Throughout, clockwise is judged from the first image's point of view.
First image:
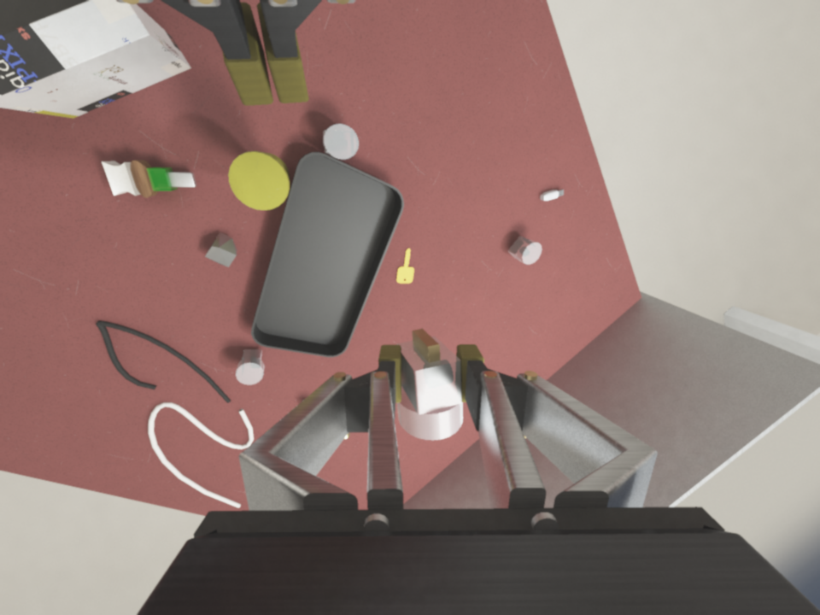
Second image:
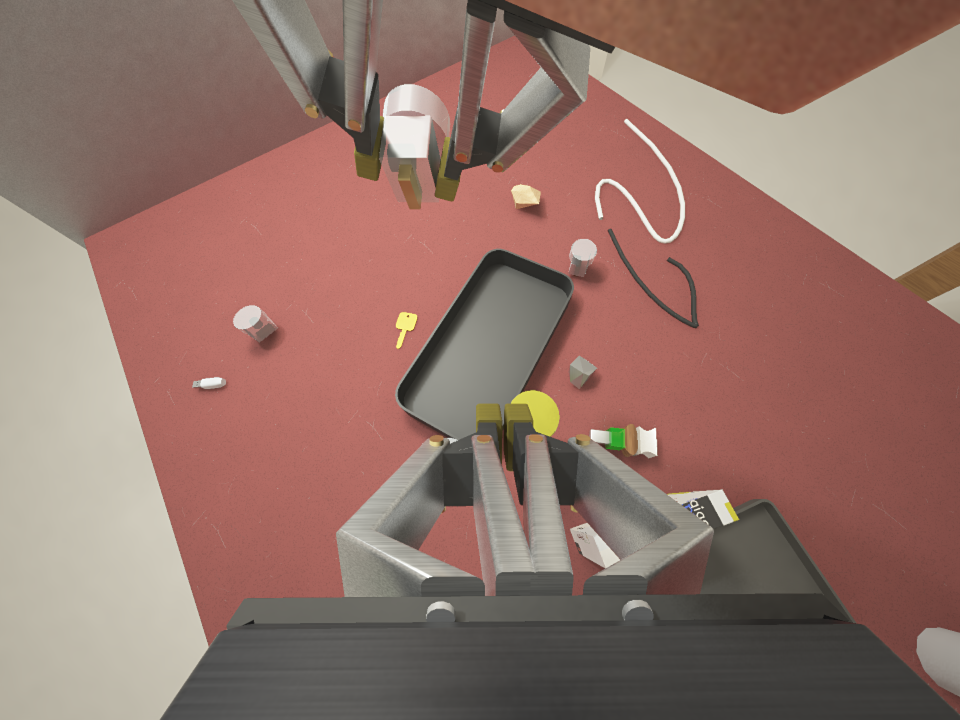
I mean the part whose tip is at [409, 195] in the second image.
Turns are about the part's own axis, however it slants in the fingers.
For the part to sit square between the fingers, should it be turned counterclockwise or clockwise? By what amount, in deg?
Clockwise, 18°

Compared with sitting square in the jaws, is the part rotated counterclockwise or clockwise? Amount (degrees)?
Counterclockwise, 18°
